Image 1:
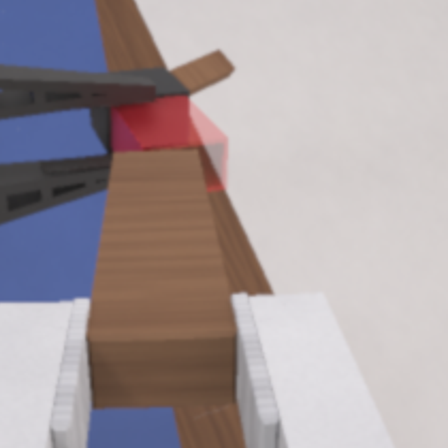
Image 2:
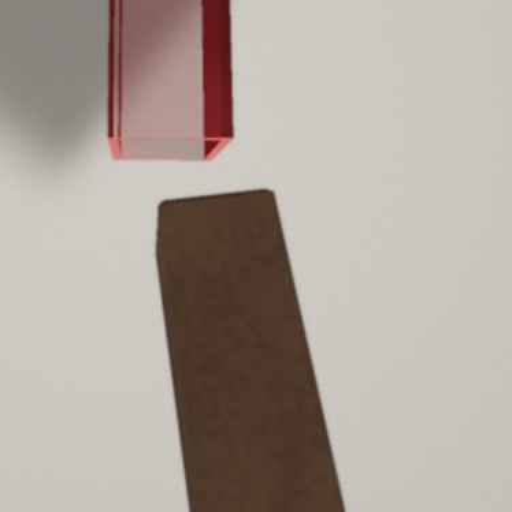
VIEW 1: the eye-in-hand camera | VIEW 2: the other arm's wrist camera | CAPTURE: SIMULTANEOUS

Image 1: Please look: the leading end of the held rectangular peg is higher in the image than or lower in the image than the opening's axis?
Higher
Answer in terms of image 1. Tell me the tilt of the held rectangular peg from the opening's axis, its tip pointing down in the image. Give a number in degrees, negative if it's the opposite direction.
7
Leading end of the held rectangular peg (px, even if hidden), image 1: (156, 174)
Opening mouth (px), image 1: (186, 169)
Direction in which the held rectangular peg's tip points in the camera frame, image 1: [-0.03, -0.29, 0.96]
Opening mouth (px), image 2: (165, 150)
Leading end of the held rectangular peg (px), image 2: (206, 220)
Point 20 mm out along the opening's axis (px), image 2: (166, 298)
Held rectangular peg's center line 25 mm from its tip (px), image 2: (246, 453)
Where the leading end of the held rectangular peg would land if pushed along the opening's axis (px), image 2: (205, 139)
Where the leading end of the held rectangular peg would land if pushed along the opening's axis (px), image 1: (146, 159)
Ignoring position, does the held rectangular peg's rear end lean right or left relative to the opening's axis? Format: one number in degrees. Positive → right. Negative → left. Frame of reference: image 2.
8
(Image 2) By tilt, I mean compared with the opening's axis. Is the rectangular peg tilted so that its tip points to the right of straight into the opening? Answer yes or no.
no
